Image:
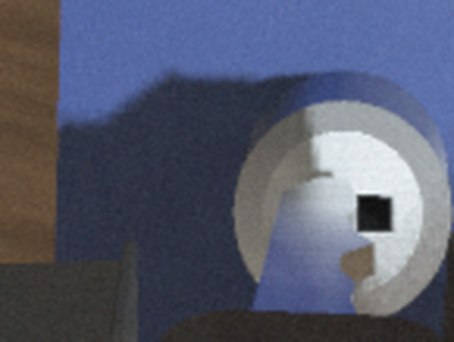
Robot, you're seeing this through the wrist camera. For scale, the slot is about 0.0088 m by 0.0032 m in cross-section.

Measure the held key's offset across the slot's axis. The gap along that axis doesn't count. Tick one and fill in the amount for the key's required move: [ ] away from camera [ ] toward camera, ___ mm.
Away from camera, 2.4 mm
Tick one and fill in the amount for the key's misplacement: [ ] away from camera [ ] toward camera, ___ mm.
Toward camera, 2.4 mm
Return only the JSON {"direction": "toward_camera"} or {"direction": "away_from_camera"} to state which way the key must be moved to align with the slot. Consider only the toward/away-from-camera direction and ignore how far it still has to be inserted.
{"direction": "away_from_camera"}
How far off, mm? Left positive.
1.0 mm
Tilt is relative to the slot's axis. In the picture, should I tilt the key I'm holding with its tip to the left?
Yes
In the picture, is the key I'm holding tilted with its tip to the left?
No
